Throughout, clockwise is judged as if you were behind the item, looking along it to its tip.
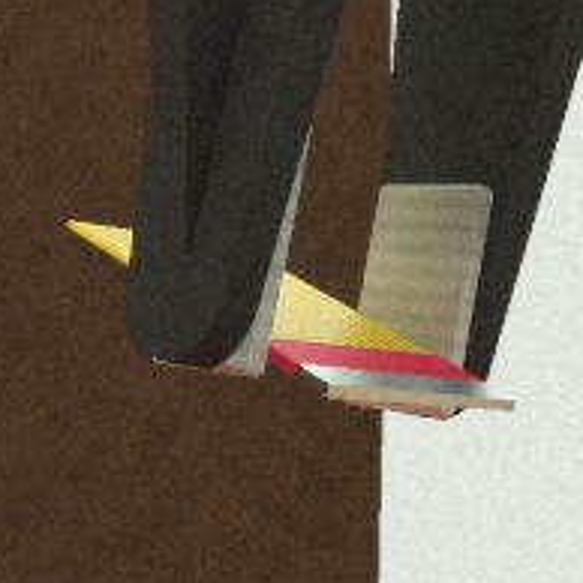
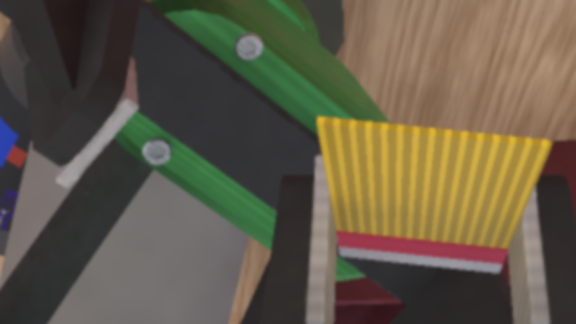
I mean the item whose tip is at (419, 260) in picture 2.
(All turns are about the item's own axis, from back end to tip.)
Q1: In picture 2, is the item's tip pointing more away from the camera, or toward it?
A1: Away
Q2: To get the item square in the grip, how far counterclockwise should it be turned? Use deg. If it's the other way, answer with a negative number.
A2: 6
